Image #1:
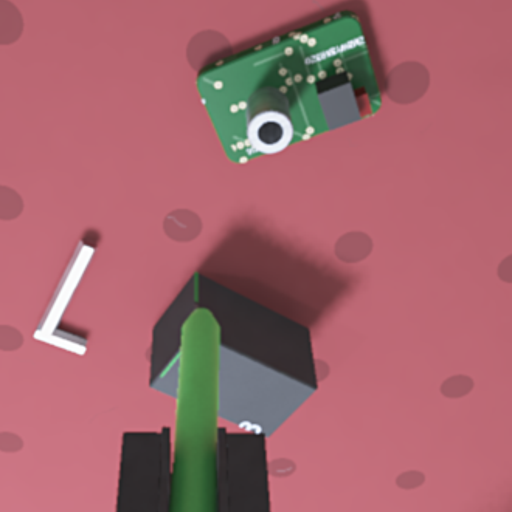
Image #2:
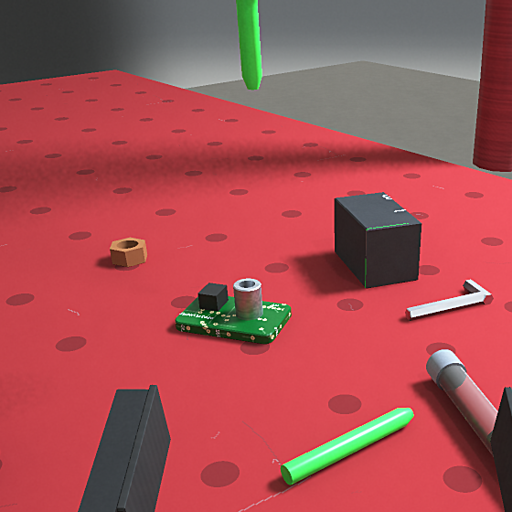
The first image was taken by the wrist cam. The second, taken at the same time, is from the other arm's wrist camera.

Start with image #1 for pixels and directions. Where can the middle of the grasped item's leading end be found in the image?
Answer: (201, 316)

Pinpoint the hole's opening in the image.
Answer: (270, 133)

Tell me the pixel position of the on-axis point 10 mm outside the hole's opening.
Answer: (272, 152)

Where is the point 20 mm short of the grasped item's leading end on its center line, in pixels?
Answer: (198, 391)

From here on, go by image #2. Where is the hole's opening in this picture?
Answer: (247, 284)

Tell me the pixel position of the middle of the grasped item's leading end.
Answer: (252, 88)

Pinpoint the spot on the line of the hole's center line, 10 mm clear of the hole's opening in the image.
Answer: (245, 262)

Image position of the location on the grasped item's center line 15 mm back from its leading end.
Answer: (249, 39)

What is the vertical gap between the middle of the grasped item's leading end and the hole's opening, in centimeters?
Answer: 8.00

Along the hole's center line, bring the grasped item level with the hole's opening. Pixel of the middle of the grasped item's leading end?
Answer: (267, 301)

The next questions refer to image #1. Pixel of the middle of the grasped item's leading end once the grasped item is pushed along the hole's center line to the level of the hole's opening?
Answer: (201, 110)

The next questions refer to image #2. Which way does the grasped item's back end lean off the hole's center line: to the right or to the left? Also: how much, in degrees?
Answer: 0 degrees

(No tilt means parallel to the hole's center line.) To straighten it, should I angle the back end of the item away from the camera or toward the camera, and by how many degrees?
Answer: Away from the camera, 3 degrees

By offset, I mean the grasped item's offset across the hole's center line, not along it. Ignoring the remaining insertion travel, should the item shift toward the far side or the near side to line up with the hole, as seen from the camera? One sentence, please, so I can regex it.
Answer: It should shift toward the far side.

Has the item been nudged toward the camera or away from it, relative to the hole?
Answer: Toward it

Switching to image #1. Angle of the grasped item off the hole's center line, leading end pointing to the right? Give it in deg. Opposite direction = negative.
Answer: 1
